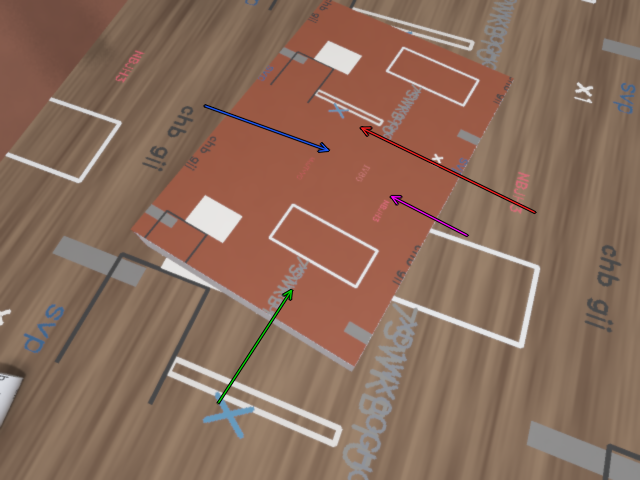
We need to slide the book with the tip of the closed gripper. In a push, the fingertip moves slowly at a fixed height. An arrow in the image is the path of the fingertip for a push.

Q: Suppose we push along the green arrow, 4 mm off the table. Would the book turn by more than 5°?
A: No
